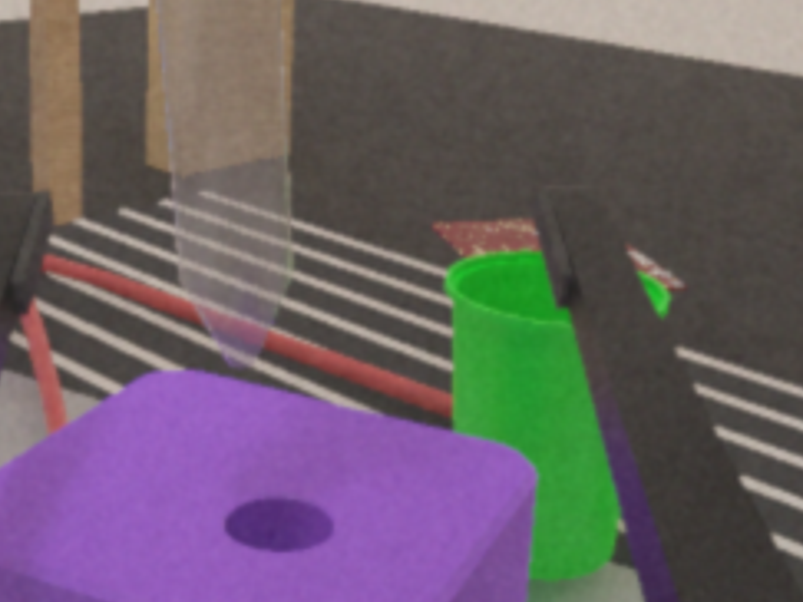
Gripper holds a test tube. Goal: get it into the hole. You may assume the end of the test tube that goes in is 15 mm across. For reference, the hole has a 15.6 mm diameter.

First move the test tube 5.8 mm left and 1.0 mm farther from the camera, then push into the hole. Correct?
No. That move goes the wrong way. Tilt the test tube's back end 4° right and 8° farther from the camera, pivoting on its bottom. Shift the test tube 5.8 mm right and 1.0 mm farther from the camera. Then push it straight in.
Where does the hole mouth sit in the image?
(279, 521)
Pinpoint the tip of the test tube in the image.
(242, 361)
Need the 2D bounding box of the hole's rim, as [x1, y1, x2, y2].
[224, 494, 333, 549]
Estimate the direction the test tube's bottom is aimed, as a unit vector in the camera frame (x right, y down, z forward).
[0.04, 0.91, 0.41]
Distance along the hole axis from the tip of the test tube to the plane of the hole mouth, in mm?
24.8 mm
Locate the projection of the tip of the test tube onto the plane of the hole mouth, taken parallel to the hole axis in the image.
(238, 523)
